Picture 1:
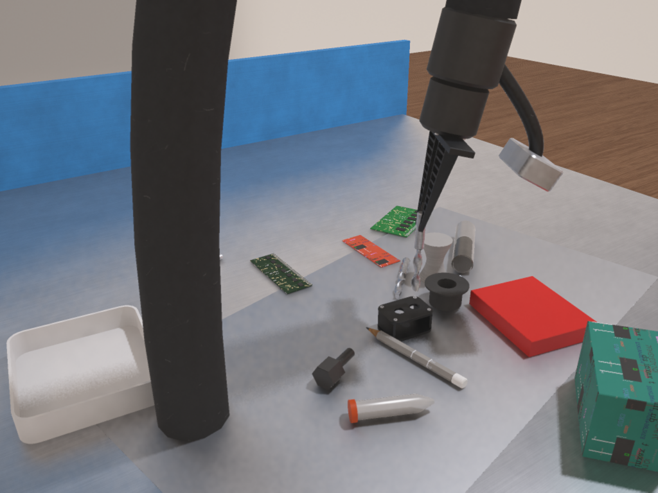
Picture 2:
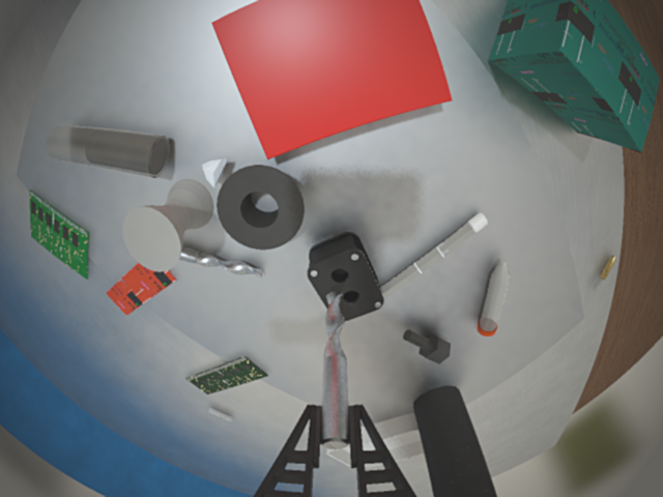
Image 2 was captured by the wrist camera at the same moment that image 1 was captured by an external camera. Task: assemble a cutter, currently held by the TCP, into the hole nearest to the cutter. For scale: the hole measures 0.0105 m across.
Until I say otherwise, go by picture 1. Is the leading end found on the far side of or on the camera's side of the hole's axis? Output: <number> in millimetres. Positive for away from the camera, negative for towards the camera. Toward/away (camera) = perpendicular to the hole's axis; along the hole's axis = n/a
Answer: 3.7
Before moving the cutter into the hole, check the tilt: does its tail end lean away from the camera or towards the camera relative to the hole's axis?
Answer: Away
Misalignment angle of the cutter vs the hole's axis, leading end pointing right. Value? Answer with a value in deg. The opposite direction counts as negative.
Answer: -1
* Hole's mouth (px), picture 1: (414, 306)
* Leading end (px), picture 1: (414, 289)
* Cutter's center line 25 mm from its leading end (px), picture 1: (416, 268)
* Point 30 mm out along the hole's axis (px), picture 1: (415, 282)
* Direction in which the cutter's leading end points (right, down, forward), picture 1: [-0.02, 0.91, 0.42]
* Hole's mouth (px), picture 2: (339, 276)
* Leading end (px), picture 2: (335, 294)
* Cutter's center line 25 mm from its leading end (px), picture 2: (335, 324)
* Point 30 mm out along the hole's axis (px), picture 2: (342, 308)
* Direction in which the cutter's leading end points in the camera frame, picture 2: [0.00, -0.45, 0.90]
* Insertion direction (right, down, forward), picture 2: [-0.04, -0.47, 0.88]
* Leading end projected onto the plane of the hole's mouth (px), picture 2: (333, 276)
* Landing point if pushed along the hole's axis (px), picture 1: (413, 304)
